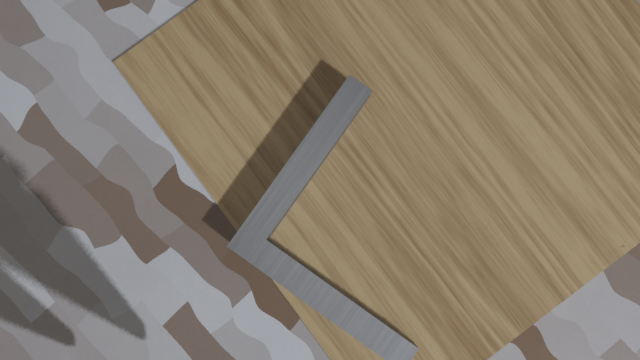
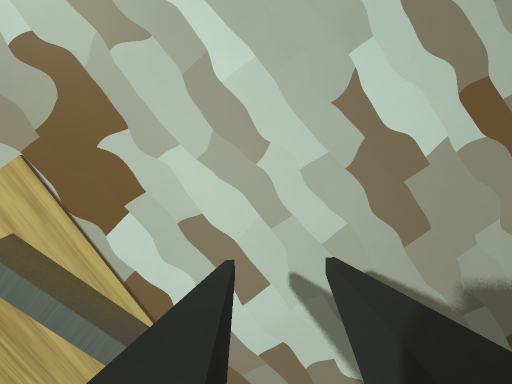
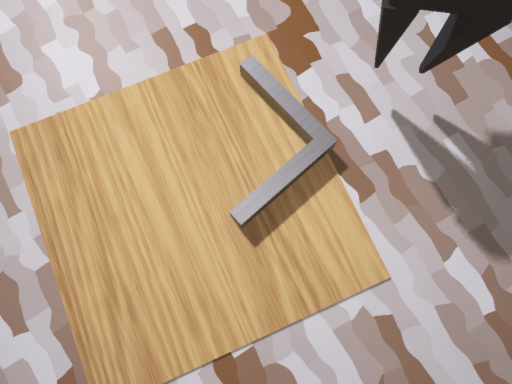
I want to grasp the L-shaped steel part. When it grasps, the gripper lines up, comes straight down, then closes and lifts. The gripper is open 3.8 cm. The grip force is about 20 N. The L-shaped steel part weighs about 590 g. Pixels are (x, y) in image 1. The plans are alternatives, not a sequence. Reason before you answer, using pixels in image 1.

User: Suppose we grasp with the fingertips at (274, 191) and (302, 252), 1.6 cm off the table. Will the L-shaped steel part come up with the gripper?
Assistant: Way in: a finger hits the L-shaped steel part at (267, 190).
Answer: No

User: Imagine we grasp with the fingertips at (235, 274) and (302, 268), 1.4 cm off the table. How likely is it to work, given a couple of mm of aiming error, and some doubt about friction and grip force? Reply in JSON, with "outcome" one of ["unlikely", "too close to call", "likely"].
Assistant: Way in: a finger hits the L-shaped steel part at (302, 265).
Answer: {"outcome": "unlikely"}
